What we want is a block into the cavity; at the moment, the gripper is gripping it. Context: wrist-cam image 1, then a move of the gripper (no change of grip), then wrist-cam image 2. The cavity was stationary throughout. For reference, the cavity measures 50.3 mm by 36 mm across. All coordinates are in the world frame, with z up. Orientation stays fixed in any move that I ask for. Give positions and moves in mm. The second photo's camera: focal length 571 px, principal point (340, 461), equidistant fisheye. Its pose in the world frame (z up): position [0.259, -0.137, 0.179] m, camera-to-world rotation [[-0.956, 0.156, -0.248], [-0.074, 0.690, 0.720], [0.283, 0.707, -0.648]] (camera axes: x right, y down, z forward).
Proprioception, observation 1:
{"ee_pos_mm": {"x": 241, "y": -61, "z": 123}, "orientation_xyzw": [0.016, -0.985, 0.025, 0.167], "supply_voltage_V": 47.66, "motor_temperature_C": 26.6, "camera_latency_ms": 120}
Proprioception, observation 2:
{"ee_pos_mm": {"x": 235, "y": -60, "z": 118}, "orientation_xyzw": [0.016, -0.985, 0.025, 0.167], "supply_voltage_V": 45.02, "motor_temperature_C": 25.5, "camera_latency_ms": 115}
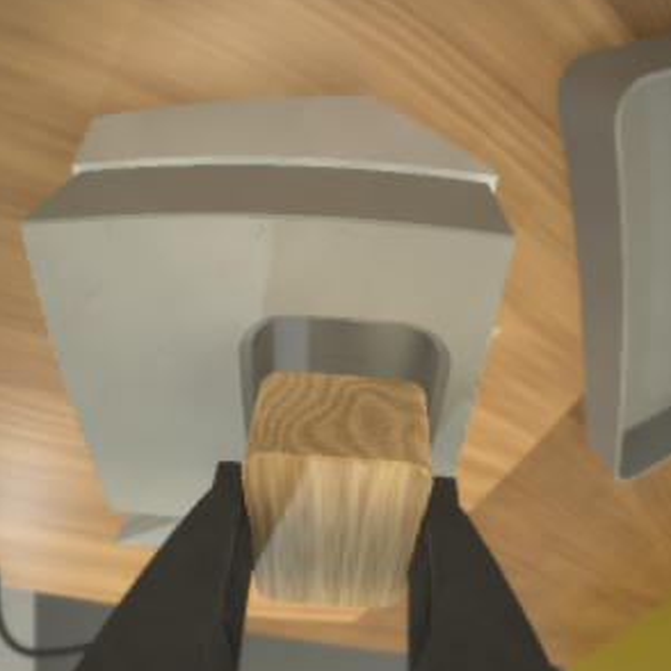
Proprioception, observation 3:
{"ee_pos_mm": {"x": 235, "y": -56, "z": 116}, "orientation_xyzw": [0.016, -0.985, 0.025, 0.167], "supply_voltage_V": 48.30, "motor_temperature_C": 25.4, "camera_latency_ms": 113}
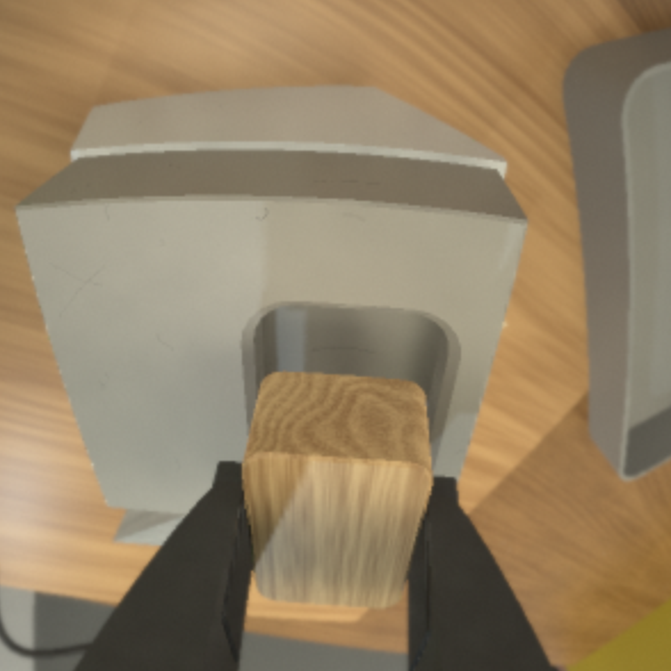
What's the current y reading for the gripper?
-56
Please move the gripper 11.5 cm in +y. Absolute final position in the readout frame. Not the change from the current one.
{"x": 235, "y": 59, "z": 116}
